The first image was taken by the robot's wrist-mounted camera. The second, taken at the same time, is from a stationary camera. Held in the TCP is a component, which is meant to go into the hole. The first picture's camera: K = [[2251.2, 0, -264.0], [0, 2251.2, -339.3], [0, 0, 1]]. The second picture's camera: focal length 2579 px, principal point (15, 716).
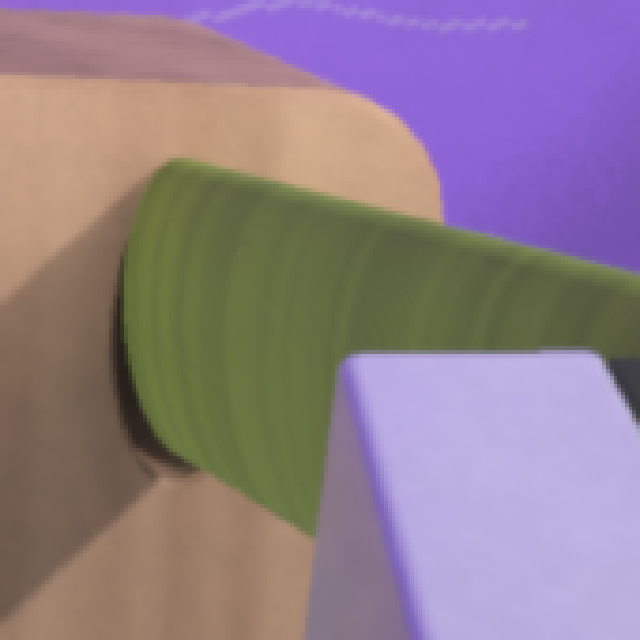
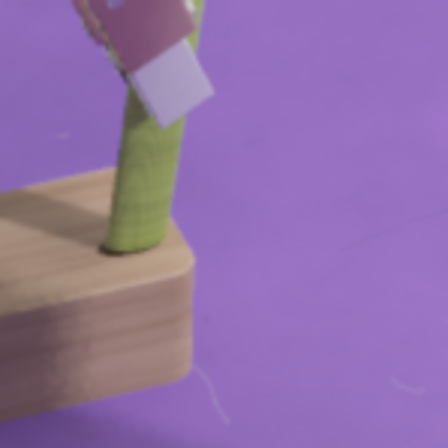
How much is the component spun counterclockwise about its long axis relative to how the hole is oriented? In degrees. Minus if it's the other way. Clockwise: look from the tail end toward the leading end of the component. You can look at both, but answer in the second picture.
+3

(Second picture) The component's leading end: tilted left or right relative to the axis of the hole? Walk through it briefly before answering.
Leading end at (135, 239)
30 mm back along its center line: (149, 145)
If it were straight, that would be at (135, 141)
The difference has a component of 14.2 px right
At about 4.12 px/mm, that's 14.2 / 4.12 = 3.4 mm
Its tail end leans asin(3.4 / 30) = 7° that way, so its leading end points left
Answer: left

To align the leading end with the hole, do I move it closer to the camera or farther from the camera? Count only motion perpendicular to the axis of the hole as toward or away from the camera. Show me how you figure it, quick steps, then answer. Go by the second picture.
The second picture: leading end at (135, 239), hole at (129, 244)
The first picture: leading end at (186, 306), hole at (182, 332)
Let g be the gap along the axis, d the offset away from the second picture's camera, and s the offset to the right in the second picture
s ≈ 1.6 mm
In the second picture it looks 1.1 mm out along the axis: 0.79 g + 0.61 d = 1.1
In the first picture it looks -0.8 mm out along the axis: 0.36 g - 0.87 d - 0.34 s = -0.8
Solving: g = 0.9 mm, d = 0.7 mm
Answer: closer

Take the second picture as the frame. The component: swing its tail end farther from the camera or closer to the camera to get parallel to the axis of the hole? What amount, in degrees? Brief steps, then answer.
If it were straight, the component would be seen about 52° from end-on
It's seen about 50° from end-on
Its tail end leans 52 - 50 = 2° closer to the camera, so its leading end points farther from the camera
Answer: 2° farther

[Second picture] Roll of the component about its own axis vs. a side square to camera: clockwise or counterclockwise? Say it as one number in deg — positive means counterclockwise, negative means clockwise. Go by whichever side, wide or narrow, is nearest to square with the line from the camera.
+28
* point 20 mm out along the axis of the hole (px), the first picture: (297, 442)
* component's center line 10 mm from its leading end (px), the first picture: (255, 336)
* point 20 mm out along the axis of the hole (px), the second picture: (129, 179)
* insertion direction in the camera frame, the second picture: [0.03, 0.67, 0.75]
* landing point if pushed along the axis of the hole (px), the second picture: (135, 242)
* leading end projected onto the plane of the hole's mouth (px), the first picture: (181, 302)

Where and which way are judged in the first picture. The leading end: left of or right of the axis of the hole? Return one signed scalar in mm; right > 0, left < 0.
0.0
